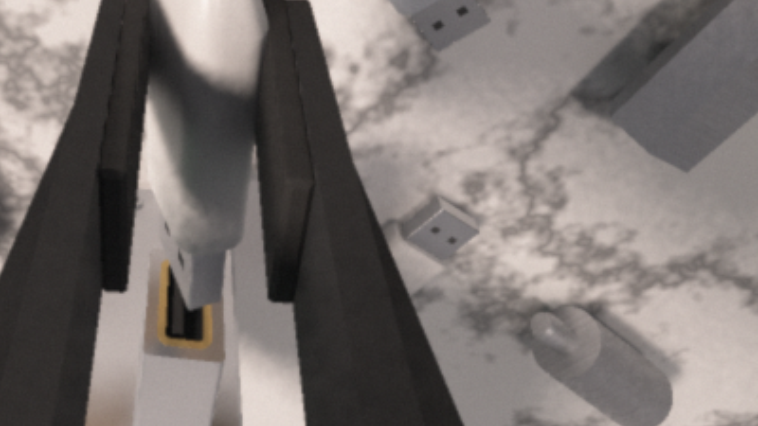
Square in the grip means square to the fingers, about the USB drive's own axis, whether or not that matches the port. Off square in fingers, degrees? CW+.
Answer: -21°
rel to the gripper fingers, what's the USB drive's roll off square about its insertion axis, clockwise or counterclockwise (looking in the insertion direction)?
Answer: counterclockwise
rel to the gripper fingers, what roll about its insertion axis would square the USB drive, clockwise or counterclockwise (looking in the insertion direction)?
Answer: clockwise
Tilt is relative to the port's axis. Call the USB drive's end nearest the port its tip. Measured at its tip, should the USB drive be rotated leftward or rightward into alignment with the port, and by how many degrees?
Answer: Leftward, 3°
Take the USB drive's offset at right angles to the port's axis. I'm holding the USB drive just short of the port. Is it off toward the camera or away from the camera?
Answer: It's off toward the camera.
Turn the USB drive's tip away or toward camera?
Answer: toward
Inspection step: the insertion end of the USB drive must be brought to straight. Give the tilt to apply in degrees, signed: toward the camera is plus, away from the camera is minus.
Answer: 5°
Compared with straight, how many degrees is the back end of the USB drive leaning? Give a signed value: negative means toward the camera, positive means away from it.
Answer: -5°
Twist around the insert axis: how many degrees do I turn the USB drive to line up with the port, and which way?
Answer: 21°, clockwise
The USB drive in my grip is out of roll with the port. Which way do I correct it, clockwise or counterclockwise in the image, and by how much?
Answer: Clockwise, by 21°.
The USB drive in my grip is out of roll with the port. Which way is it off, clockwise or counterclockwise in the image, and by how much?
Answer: Counterclockwise, by 21°.
